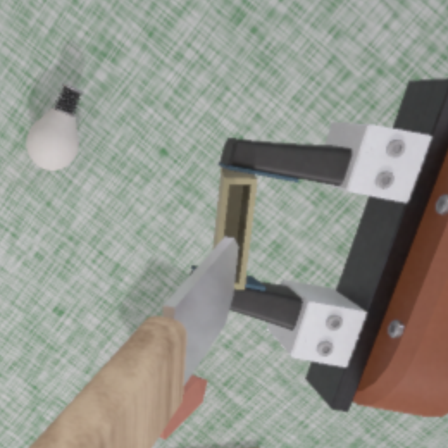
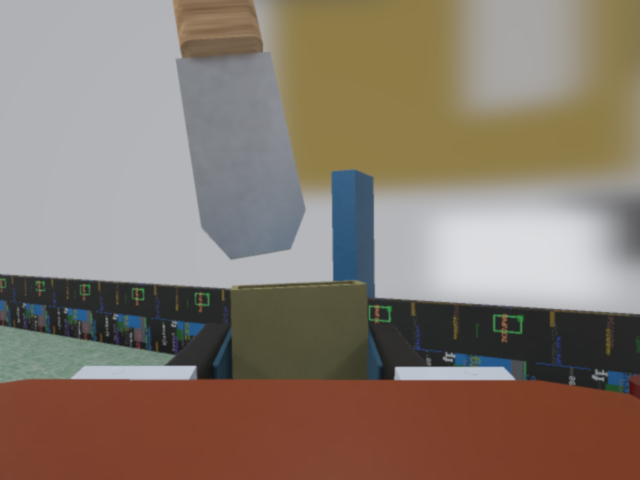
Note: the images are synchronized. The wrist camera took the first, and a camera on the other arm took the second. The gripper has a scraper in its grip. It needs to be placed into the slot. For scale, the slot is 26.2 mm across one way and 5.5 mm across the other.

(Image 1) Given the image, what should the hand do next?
Tilt the scraper's tail end 16 degrees right and 8 degrees up in the image, pivoting on its tip. Shift the scraper 8.0 mm up in the image. Then slide it straight in.
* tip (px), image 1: (233, 270)
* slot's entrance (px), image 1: (234, 235)
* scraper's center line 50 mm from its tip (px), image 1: (168, 356)
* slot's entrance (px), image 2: (298, 284)
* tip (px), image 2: (261, 253)
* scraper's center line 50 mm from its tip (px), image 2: (225, 62)
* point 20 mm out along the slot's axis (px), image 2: (296, 194)
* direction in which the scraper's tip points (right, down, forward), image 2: [0.21, 0.95, -0.24]
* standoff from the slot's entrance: 7.1 mm
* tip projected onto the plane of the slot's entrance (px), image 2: (262, 286)
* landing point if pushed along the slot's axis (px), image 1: (232, 264)
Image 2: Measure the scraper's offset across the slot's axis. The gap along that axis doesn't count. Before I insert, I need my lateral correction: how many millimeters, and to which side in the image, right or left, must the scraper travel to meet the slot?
7.9 mm, right
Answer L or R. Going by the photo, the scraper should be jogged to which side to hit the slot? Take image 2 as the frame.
R
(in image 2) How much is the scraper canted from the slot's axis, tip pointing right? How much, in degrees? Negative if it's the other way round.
10
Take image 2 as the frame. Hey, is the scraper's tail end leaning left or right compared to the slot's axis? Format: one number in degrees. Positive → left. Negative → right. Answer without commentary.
10
